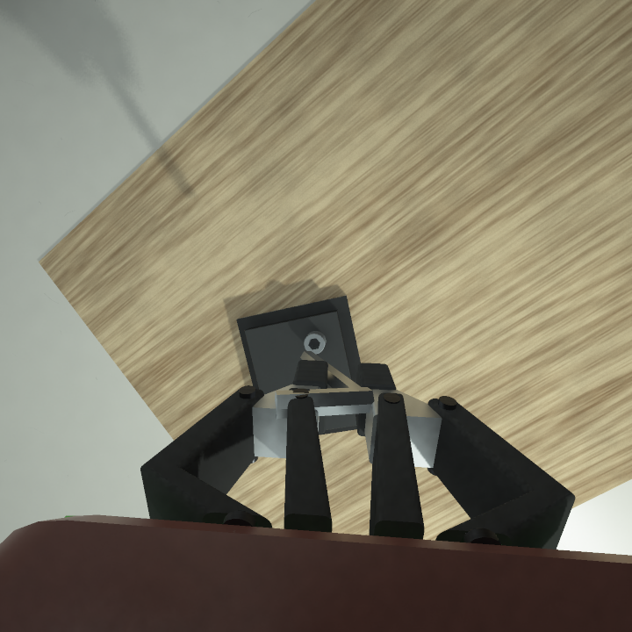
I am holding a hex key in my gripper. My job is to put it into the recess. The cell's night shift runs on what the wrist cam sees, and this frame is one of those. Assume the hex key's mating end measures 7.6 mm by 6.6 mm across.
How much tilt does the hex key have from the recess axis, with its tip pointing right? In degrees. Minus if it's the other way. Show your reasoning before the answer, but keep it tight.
Tip at (307, 357)
50 mm back along its center line: (337, 383)
If it were straight, that would be at (286, 394)
The difference has a component of 50.0 px right
At about 2.81 px/mm, that's 50.0 / 2.81 = 17.8 mm
Its rear end leans asin(17.8 / 50) = 21° that way, so its tip points left
Answer: -21
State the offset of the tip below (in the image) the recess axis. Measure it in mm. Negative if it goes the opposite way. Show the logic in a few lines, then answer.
Tip at (307, 357), recess at (314, 344)
Gap along the axis ≈ 43.6 mm
Pushed straight in, it lands at (316, 340)
Its miss has a component of 4.0 px up in the image
Scale that way ≈ 1.48 px/mm
Offset = 4.0 / 1.48 = 2.7 mm
Answer: -2.7
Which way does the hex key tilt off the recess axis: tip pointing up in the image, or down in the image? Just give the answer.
down
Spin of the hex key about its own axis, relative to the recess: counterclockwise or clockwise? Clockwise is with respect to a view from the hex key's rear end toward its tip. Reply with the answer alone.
clockwise
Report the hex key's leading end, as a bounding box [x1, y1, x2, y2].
[301, 351, 313, 362]
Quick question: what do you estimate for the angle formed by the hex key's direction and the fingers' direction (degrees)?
23°
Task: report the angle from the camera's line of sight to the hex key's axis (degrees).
16°
